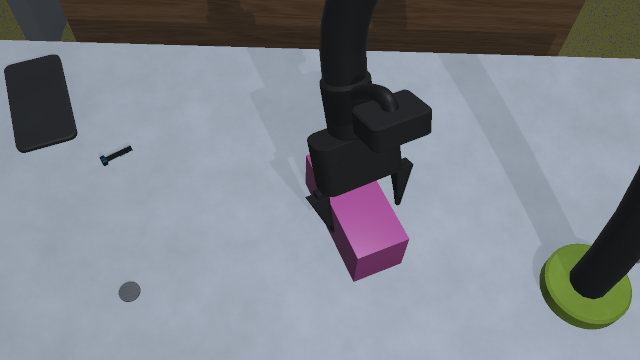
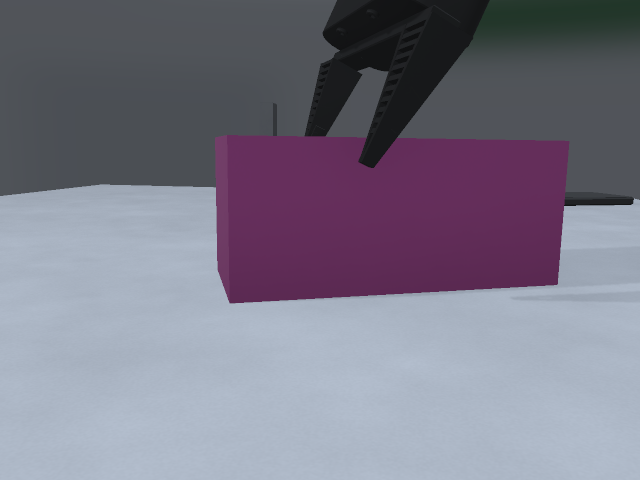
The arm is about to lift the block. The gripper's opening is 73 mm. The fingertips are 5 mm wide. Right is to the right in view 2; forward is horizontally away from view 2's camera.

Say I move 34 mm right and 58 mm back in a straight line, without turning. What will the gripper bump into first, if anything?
The block
